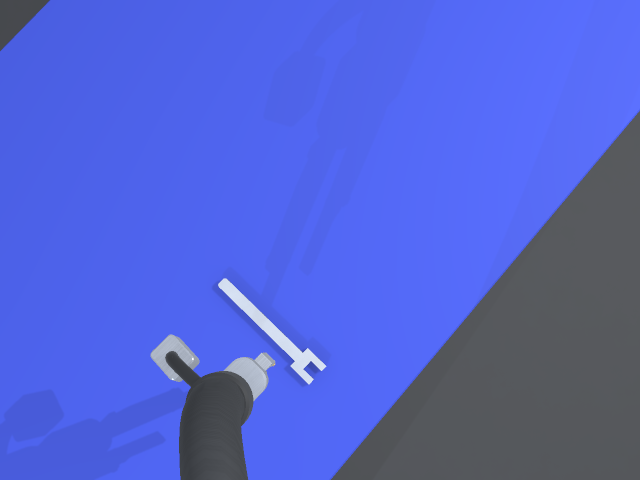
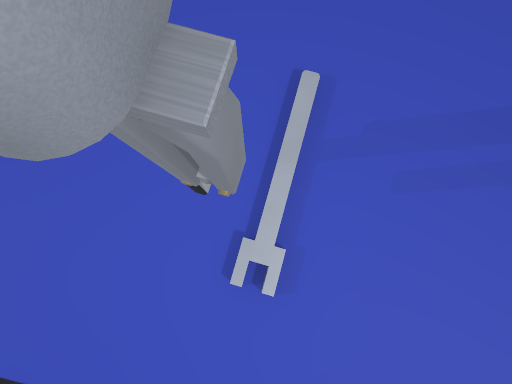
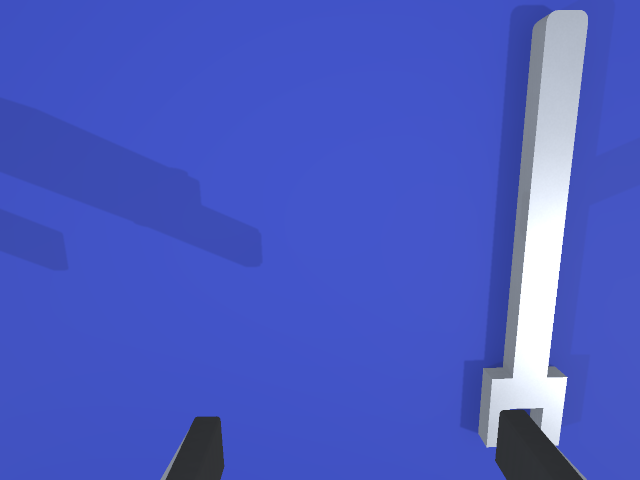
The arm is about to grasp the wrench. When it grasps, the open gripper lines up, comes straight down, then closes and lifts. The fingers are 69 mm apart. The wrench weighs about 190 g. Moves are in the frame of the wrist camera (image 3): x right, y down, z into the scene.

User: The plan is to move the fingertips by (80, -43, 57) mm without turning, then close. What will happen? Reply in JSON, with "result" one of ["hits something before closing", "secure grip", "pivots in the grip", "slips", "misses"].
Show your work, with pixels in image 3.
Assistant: Open fingertips: (457, 258) and (626, 255)
Their height above the table: 4 mm
Way in: clear.
The fingers overlap it by 4 mm from their tips.
Width at the pads: 14 mm
Once gripped, the pads press on it head-on.
Weight: about 190 g
Center of mass: (534, 271), 7 mm horizontally from the middle of where it's gripped
The pads can hold that.
Answer: {"result": "secure grip"}

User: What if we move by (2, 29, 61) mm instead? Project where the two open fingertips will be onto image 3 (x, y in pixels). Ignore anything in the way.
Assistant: (266, 432) and (432, 428)

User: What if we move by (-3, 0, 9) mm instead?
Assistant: (220, 423) and (469, 418)

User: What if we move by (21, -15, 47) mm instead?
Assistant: (309, 332) and (491, 329)

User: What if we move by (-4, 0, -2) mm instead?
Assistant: (205, 445) and (484, 439)

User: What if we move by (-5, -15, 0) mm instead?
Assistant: (204, 381) and (477, 376)

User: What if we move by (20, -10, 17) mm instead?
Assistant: (306, 377) and (538, 372)

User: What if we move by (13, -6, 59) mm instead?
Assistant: (292, 348) and (459, 345)
